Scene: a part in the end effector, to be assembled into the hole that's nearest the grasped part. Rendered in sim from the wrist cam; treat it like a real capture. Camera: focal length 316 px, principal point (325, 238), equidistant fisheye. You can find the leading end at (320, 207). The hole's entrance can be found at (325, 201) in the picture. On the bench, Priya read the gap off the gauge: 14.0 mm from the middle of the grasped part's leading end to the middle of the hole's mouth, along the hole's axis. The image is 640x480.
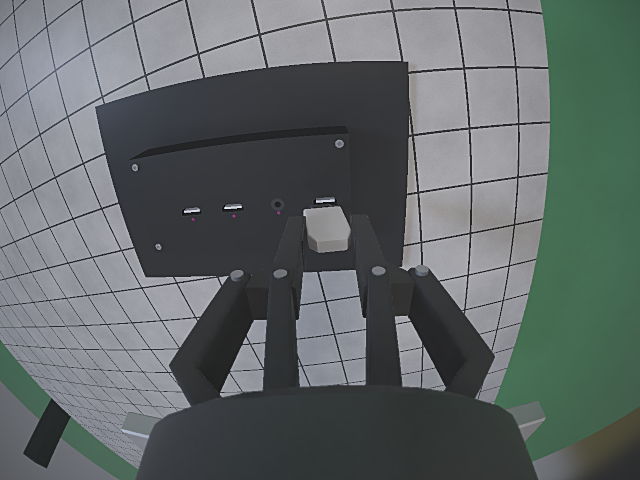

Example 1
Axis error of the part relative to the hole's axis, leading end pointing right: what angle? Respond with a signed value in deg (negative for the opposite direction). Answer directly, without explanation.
-8

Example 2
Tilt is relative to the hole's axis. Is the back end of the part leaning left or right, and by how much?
Right, 8°

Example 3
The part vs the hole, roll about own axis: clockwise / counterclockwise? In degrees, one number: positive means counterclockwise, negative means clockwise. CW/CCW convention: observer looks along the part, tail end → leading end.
-2

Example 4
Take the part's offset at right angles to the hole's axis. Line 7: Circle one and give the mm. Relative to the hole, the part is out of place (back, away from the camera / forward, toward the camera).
Forward, toward the camera, 2.0 mm

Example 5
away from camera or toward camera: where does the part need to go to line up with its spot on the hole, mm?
away from camera, 2.0 mm

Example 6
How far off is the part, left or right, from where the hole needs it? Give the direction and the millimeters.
2.8 mm left

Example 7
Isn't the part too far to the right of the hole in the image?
No
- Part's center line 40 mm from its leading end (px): (331, 243)
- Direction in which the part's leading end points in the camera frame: [-0.14, -0.48, 0.87]
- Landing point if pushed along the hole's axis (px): (320, 198)
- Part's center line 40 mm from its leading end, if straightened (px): (319, 244)
